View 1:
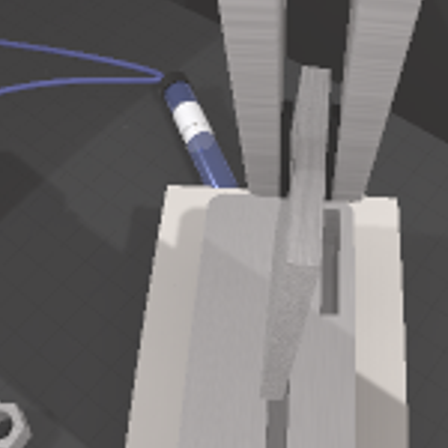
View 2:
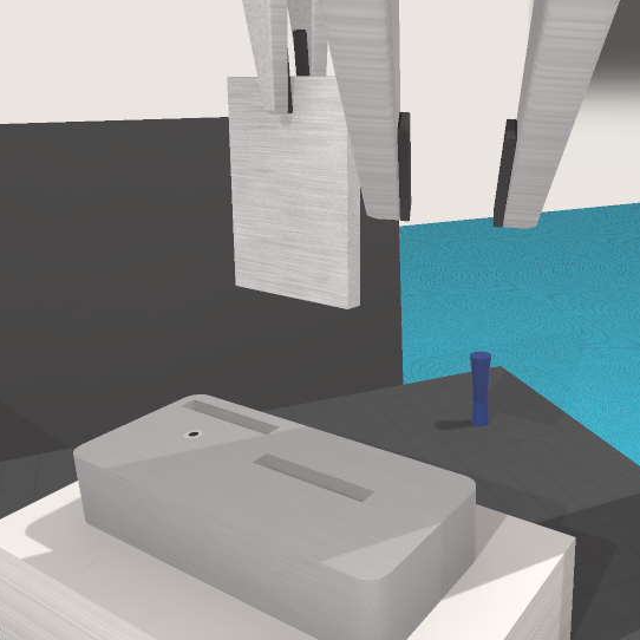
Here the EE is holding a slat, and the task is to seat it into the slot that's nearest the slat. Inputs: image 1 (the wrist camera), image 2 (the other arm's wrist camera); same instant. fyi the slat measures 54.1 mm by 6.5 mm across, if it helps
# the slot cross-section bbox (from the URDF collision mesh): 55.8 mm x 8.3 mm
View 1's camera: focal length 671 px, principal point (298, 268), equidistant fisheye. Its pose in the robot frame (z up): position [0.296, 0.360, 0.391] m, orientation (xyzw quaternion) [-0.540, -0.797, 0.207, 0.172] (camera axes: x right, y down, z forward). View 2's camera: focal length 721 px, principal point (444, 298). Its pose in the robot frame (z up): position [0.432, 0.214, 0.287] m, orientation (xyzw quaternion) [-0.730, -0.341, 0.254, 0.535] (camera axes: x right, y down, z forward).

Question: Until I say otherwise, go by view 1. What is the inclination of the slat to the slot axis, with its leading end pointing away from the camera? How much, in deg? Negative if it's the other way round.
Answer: 0

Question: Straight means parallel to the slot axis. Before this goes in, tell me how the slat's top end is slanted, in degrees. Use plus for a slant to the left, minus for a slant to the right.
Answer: -4°

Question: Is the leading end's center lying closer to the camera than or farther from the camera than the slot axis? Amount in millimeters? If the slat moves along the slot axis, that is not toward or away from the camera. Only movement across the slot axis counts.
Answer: 0 mm

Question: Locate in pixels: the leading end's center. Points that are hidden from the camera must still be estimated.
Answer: (277, 315)

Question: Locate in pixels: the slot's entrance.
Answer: (278, 399)

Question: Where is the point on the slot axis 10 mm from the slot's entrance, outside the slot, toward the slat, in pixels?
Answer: (278, 391)

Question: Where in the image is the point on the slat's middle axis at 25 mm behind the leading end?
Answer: (286, 273)

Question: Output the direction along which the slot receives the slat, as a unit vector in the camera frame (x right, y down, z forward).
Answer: [-0.05, 0.52, 0.85]

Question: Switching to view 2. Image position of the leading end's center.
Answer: (295, 295)

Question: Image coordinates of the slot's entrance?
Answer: (311, 476)

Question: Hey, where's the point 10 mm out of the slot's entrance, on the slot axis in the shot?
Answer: (309, 453)

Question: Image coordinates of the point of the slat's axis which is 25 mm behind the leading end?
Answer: (293, 225)

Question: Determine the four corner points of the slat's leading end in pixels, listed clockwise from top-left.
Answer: (235, 285), (249, 282), (360, 305), (347, 309)

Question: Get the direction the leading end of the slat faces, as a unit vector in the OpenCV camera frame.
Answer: [-0.03, 0.97, 0.24]

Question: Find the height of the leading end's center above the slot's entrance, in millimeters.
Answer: 74

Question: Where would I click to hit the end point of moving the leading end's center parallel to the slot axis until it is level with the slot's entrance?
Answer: (308, 478)

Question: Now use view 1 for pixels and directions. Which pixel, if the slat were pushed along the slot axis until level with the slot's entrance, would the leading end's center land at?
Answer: (273, 400)
